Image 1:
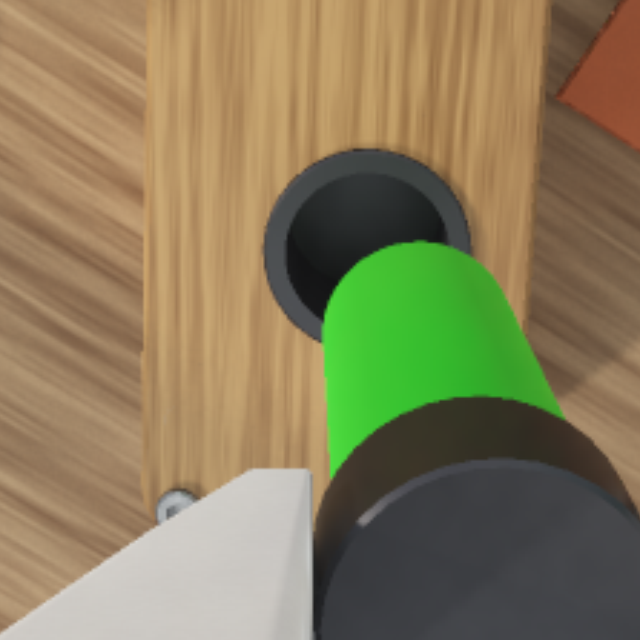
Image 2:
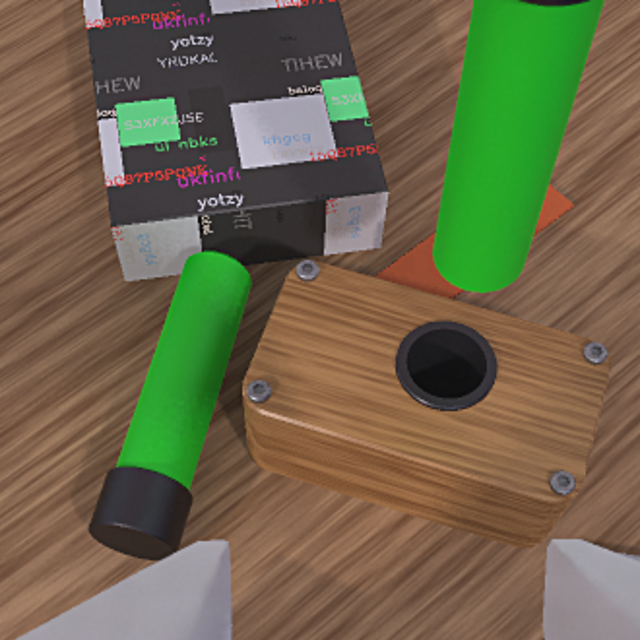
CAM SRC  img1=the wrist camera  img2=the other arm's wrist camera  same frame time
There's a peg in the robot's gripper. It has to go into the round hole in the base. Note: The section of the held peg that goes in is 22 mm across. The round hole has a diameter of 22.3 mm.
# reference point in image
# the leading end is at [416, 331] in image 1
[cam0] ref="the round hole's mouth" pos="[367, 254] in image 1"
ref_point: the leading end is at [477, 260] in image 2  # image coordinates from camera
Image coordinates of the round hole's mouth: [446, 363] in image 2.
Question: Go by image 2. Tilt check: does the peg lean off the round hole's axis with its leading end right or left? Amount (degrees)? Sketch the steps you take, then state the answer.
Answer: Leading end at [477, 260]
50 mm back along its center line: [517, 90]
If it were straight, that would be at [526, 95]
The difference has a component of 10.2 px left
At about 5.25 px/mm, that's 10.2 / 5.25 = 1.9 mm
Its rear end leans asin(1.9 / 50) = 2° that way, so its leading end points right
Answer: 2 degrees right
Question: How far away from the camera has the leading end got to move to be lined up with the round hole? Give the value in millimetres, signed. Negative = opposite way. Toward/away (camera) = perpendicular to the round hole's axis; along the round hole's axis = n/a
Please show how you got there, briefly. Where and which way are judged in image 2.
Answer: Image 2: leading end at [477, 260], round hole at [446, 363]
Image 1: leading end at [416, 331], round hole at [367, 254]
Let g be the gap along the axis, d the offset away from image 2's camera, and s the offset to the right in image 2
s ≈ 0.2 mm
In image 2 it looks 25.3 mm out along the axis: 0.54 g + 0.84 d = 25.3
In image 1 it looks 5.0 mm across the axis (right is positive): 0.99 d - 0.1 s = 5.0
Solving: g = 39.0 mm, d = 5.1 mm
Answer: -5.1
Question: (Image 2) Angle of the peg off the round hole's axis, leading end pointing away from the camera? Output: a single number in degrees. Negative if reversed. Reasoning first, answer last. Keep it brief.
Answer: If it were straight, the peg would be seen about 39° from end-on
It's seen about 40° from end-on
Its rear end leans 40 - 39 = 1° away from the camera, so its leading end points toward the camera
Answer: -1
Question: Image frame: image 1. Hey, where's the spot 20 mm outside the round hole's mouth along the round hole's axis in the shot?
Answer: [370, 290]
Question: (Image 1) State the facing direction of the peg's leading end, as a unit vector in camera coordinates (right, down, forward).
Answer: [-0.01, -0.27, 0.96]
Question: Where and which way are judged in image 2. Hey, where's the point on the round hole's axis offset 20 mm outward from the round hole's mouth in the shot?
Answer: [458, 321]
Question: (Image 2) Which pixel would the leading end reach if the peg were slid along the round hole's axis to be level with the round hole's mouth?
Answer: [451, 348]
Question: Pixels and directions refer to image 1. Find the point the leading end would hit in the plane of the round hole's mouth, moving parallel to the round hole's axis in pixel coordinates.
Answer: [404, 256]
